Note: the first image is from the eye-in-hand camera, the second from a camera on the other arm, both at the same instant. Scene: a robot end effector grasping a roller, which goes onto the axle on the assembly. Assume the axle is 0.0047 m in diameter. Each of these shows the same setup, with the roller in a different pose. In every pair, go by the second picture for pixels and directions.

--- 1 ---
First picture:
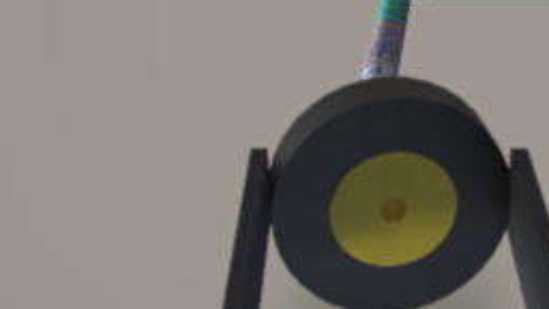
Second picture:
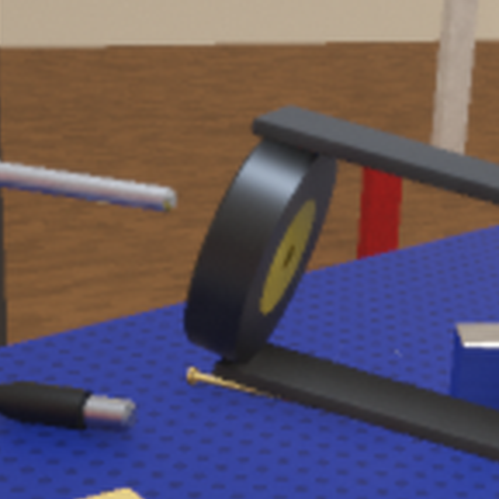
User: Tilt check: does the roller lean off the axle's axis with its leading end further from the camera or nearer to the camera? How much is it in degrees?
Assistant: nearer, 4 degrees
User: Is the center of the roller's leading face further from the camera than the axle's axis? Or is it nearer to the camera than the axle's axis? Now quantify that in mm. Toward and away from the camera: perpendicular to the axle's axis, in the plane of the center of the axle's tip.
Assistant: further, 4.9 mm

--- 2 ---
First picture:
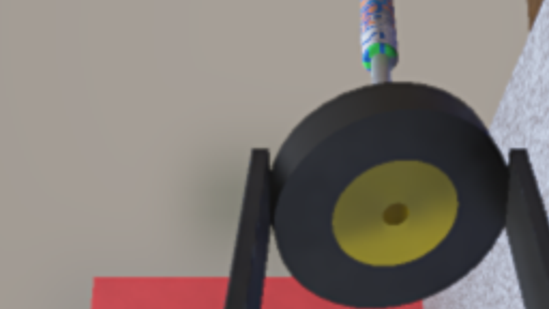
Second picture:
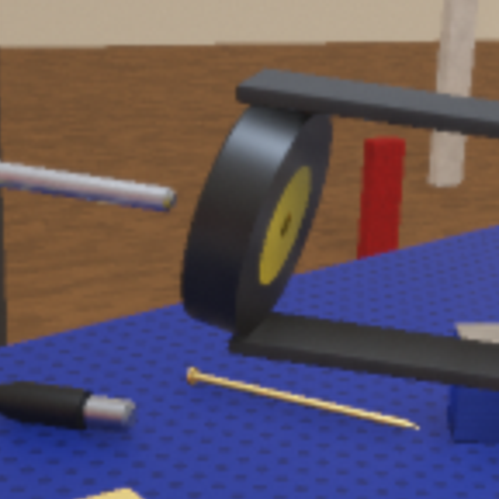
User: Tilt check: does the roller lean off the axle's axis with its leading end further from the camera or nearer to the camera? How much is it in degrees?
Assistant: nearer, 3 degrees
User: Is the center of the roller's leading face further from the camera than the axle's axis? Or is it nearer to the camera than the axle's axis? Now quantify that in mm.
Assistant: nearer, 0.6 mm

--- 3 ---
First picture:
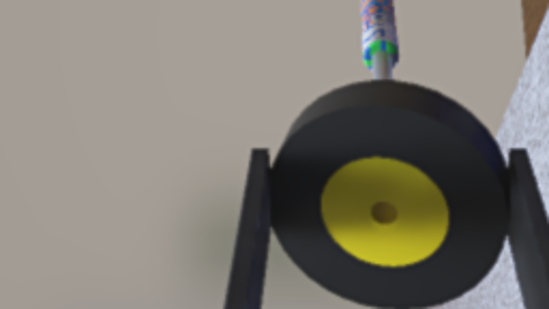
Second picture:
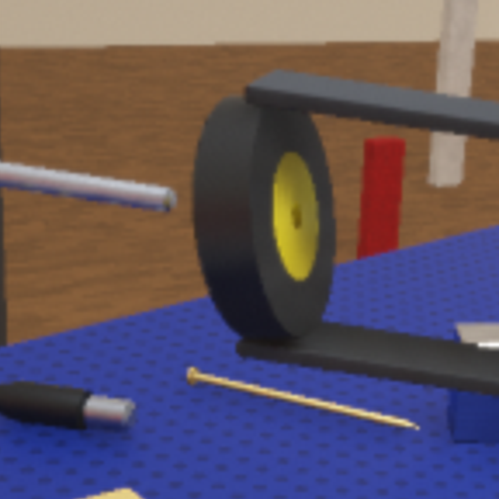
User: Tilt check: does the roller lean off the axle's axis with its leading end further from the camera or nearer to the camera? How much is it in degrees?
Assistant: further, 4 degrees
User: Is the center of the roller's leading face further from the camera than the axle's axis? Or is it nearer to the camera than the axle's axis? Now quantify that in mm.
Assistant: nearer, 1.6 mm

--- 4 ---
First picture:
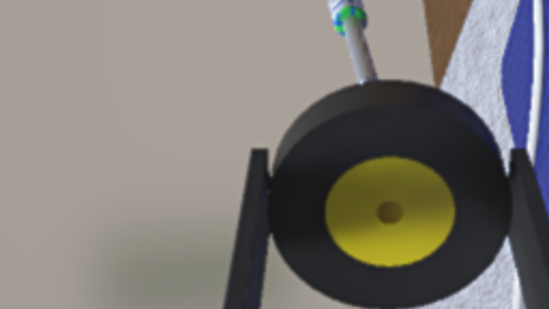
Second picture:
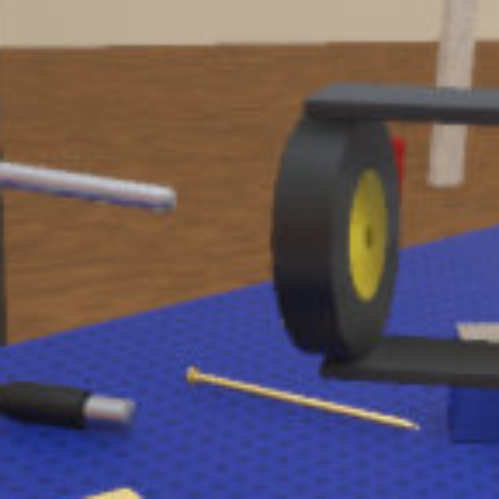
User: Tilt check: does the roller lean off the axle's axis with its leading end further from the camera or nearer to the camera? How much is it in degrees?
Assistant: further, 3 degrees
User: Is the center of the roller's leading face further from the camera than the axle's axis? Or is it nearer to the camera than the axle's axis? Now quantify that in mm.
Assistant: nearer, 6.0 mm

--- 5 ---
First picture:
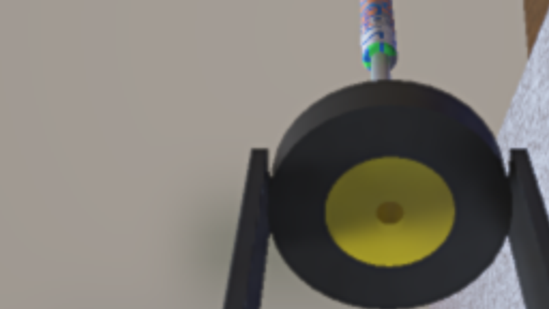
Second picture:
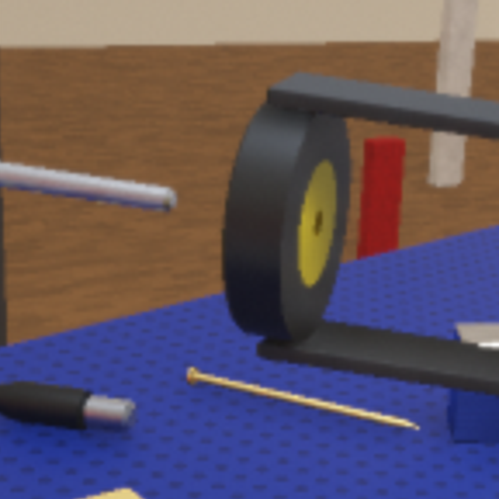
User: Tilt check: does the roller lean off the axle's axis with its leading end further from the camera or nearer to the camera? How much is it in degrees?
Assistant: 0 degrees
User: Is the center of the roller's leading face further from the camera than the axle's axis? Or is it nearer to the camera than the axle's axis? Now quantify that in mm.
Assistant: 0.0 mm
